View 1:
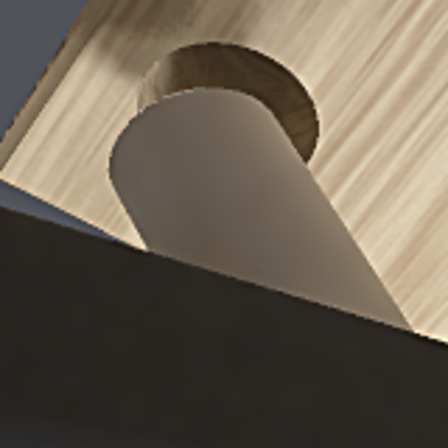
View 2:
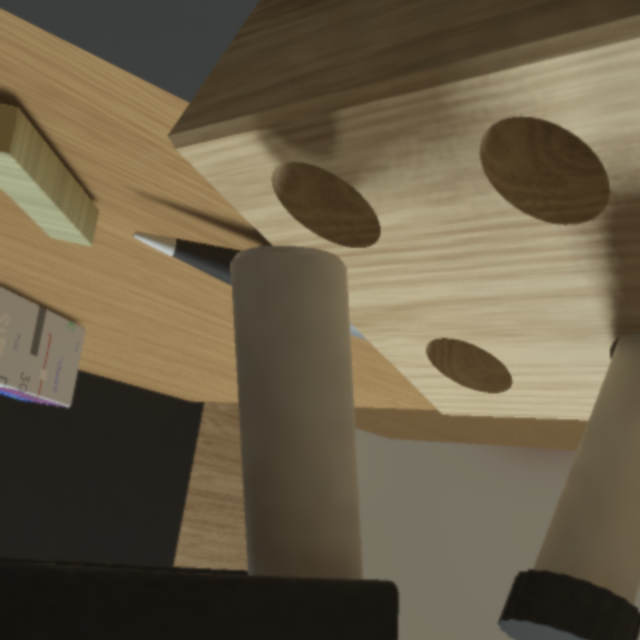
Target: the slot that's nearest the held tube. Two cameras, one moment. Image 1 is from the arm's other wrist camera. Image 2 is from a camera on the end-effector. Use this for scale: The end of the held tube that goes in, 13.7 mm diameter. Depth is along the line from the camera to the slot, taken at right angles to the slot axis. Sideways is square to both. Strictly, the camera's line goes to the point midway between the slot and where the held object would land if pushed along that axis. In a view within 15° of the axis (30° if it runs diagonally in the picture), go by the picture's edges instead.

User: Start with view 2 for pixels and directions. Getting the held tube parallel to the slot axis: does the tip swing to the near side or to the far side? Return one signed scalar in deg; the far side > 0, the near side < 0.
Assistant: 11
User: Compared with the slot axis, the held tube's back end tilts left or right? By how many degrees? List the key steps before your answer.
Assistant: Tip at (289, 259)
30 mm back along its center line: (302, 501)
If it were straight, that would be at (170, 468)
The difference has a component of 134.8 px right
At about 9.0 px/mm, that's 134.8 / 9.0 = 15.0 mm
Its back end leans asin(15.0 / 30) = 30° that way, so its tip points left
Answer: 30° right
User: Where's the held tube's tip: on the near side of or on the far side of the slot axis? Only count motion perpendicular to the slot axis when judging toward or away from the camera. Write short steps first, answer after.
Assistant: View 2: tip at (289, 259), slot at (326, 207)
View 1: tip at (193, 148), slot at (229, 119)
Let g be the gap along the axis, d the offset away from view 2's camera, and s the offset to the right in view 2
s ≈ -0.8 mm
In view 2 it looks 7.8 mm out along the axis: 0.85 g + 0.52 d = 7.8
In view 1 it looks 3.3 mm out along the axis: 0.52 g + 0.81 d - 0.27 s = 3.3
Solving: g = 11.3 mm, d = -3.4 mm
Answer: Near side
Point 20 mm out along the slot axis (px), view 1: (182, 239)
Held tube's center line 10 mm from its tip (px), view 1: (239, 225)
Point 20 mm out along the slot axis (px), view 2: (258, 329)
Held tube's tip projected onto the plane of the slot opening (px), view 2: (327, 192)
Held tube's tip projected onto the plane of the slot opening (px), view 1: (219, 85)
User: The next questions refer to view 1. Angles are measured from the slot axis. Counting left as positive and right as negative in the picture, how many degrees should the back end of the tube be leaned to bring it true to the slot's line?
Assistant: 32°
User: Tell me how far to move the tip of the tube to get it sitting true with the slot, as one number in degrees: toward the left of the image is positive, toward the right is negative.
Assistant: -32°
